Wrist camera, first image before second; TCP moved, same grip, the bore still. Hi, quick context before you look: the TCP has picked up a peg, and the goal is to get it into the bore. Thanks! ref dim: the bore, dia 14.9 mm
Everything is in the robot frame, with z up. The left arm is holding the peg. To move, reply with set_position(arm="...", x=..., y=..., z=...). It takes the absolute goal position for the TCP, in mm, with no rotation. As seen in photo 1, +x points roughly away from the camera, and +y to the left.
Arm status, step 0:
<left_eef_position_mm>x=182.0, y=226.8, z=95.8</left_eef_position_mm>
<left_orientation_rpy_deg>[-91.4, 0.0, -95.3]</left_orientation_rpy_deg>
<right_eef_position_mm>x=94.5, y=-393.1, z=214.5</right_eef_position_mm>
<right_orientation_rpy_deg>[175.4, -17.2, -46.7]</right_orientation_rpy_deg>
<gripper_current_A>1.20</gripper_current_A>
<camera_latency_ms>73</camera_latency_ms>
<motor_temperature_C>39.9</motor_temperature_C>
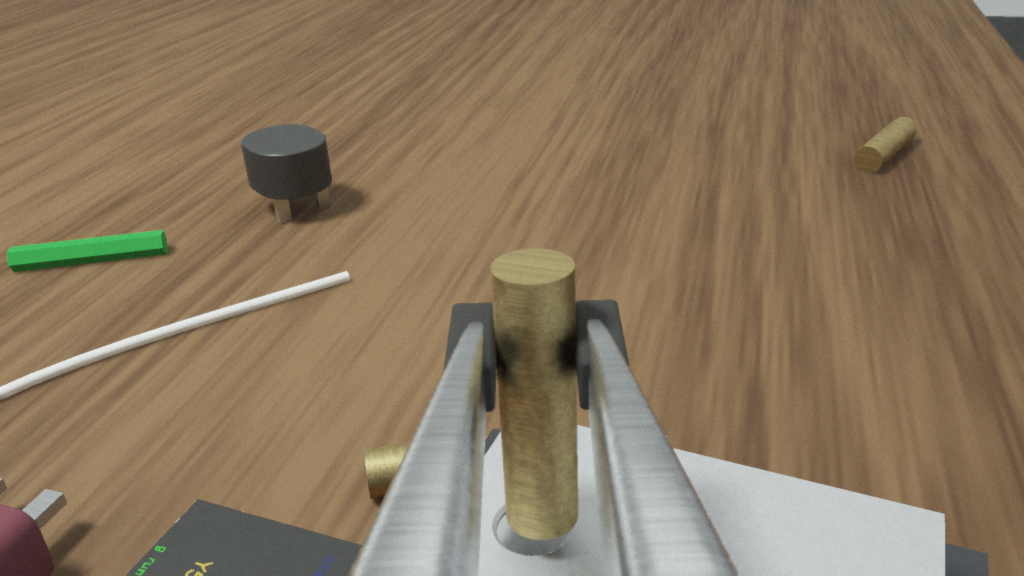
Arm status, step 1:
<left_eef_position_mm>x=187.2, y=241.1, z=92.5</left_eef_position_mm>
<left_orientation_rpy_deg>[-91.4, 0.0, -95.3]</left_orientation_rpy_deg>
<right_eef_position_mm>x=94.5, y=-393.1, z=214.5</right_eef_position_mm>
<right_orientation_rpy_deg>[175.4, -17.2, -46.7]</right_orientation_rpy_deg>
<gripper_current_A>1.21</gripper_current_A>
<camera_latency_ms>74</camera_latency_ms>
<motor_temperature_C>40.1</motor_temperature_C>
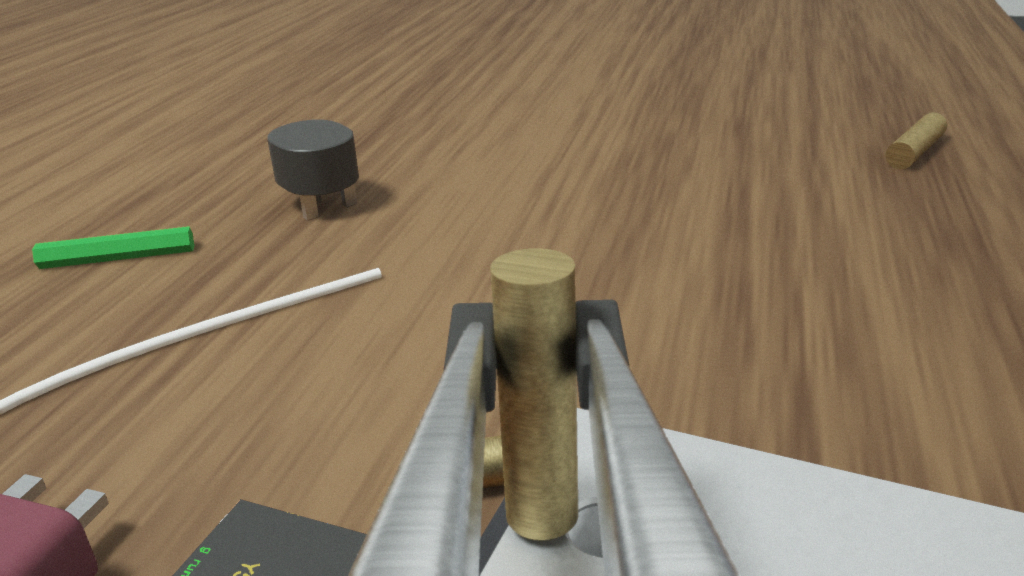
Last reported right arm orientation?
[175.4, -17.2, -46.7]
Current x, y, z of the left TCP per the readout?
x=187.2, y=241.1, z=92.5
